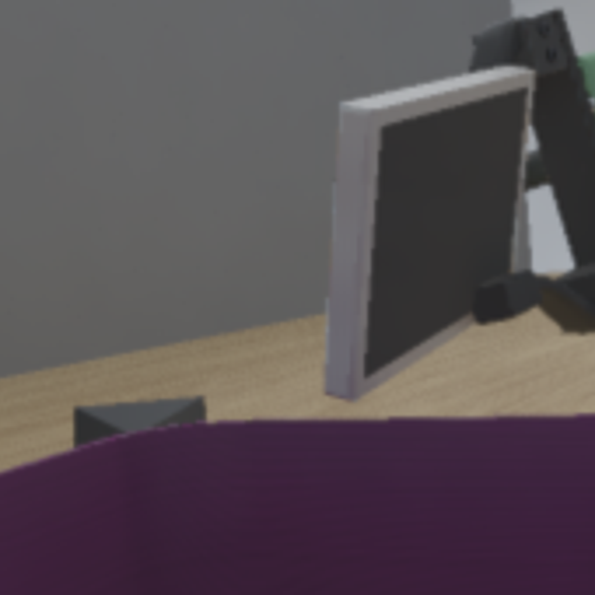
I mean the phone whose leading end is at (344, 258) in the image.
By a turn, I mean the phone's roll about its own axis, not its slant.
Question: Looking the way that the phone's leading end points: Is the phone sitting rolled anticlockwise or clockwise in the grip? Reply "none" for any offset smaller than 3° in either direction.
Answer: anticlockwise
